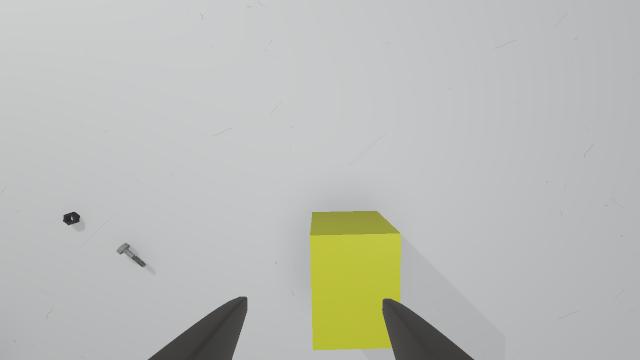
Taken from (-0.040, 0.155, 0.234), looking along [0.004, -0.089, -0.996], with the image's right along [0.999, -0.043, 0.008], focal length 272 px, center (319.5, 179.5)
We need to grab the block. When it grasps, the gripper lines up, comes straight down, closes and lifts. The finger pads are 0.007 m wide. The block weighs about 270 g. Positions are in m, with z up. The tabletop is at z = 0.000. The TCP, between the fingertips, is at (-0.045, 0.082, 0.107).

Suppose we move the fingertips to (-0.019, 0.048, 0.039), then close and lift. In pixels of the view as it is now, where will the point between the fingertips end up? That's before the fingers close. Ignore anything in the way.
(352, 297)

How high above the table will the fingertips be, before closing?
0.039 m

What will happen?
It's held firmly, and lifts cleanly.
